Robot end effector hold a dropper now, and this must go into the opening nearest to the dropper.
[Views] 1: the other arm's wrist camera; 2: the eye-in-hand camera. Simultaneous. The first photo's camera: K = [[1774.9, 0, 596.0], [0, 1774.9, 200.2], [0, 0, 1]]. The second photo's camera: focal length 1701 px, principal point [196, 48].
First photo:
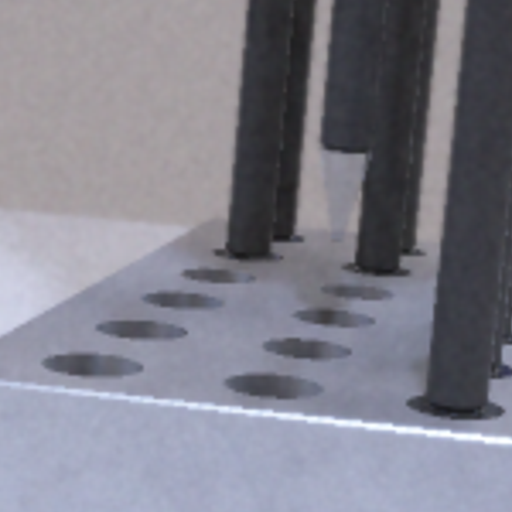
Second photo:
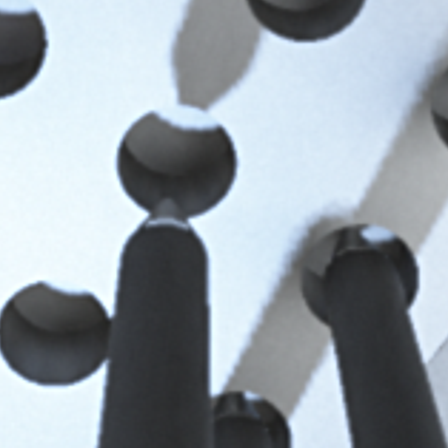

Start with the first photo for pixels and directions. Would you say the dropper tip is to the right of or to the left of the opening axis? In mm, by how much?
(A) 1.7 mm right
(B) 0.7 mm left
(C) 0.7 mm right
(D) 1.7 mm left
B

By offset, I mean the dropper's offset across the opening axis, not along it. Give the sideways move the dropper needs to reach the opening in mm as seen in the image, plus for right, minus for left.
+0.7 mm

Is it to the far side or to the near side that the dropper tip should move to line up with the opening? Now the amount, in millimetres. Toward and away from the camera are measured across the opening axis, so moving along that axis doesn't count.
Far side, 0.4 mm
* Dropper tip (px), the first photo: [337, 239]
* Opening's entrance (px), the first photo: [334, 317]
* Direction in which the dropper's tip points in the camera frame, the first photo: [-0.11, 0.99, 0.12]
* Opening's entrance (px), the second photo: [176, 163]
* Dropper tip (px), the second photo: [167, 205]
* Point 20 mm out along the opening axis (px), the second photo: [174, 227]
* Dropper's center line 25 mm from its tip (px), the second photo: [162, 301]
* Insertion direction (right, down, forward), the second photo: [0.00, -0.27, 0.96]
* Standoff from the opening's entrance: 13.5 mm
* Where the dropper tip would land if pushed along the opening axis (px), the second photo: [169, 164]
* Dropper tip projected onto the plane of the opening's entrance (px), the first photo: [329, 318]
